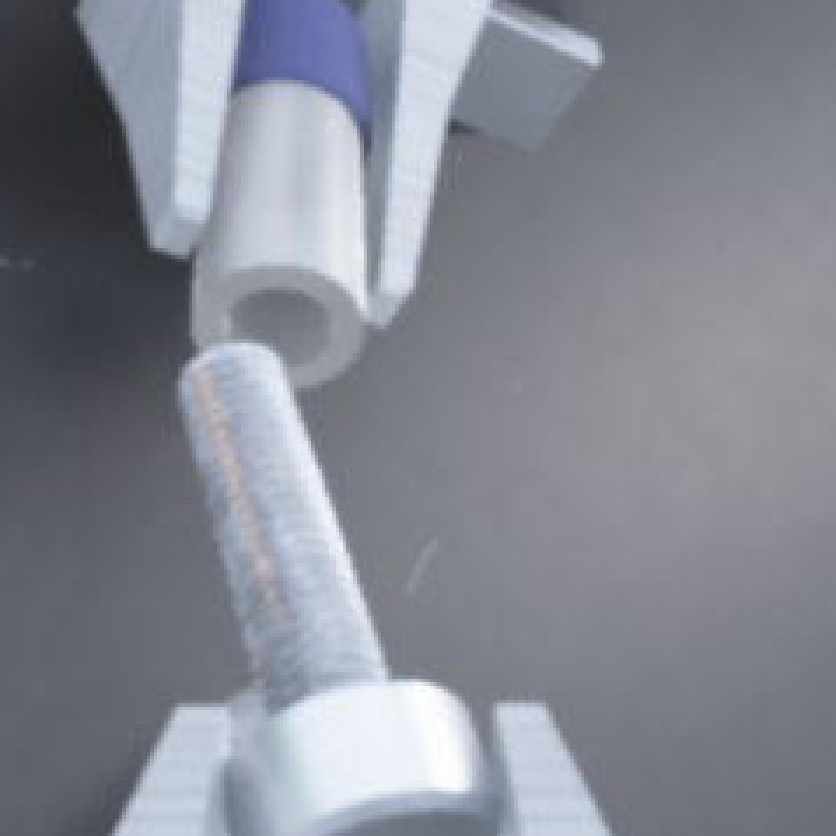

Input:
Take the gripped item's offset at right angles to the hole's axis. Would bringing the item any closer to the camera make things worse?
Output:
Yes

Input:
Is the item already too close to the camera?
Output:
Yes

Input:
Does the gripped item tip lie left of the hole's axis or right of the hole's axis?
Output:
Left
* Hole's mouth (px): (279, 329)
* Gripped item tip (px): (230, 381)
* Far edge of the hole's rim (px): (277, 368)
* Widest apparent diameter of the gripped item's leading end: 106 px
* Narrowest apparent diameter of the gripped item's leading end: 73 px
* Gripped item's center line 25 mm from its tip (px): (285, 559)
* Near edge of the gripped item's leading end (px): (230, 342)
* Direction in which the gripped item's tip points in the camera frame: [-0.26, -0.76, 0.60]
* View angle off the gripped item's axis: 46°
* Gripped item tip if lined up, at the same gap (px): (277, 411)
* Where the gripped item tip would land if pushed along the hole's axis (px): (234, 298)
